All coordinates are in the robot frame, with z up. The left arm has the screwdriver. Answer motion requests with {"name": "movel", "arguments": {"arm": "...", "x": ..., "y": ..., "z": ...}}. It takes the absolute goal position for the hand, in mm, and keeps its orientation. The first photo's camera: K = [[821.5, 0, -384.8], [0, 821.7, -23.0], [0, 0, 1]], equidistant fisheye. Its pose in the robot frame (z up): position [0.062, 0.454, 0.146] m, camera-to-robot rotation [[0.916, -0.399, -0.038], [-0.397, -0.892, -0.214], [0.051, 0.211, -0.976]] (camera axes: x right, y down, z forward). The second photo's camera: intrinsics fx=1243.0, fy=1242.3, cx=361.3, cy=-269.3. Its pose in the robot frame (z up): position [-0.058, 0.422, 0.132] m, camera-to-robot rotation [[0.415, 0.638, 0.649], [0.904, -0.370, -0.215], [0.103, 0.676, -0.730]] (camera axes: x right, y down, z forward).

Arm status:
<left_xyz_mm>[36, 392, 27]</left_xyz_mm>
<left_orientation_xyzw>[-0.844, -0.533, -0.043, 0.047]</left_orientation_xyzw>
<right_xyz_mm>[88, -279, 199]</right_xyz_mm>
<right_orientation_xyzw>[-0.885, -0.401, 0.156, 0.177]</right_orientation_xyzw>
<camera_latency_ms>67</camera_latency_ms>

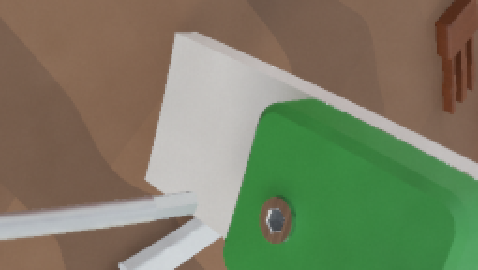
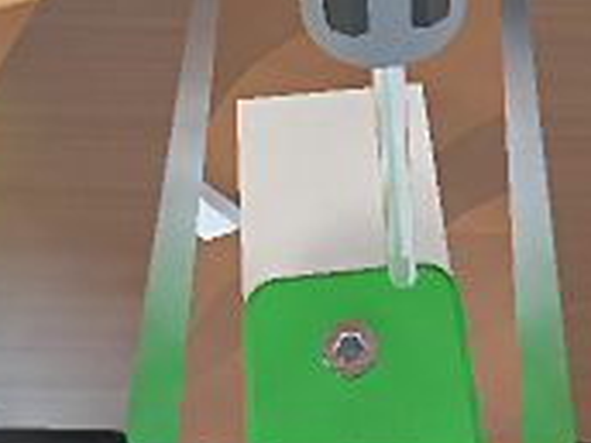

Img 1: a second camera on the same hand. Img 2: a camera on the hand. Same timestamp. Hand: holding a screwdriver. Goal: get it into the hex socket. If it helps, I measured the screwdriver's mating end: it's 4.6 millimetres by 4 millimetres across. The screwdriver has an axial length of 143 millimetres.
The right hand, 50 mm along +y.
{"name": "movel", "arguments": {"arm": "right", "x": 88, "y": -229, "z": 199}}
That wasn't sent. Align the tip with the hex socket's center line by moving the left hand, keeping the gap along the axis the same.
{"name": "movel", "arguments": {"arm": "left", "x": 32, "y": 384, "z": 26}}
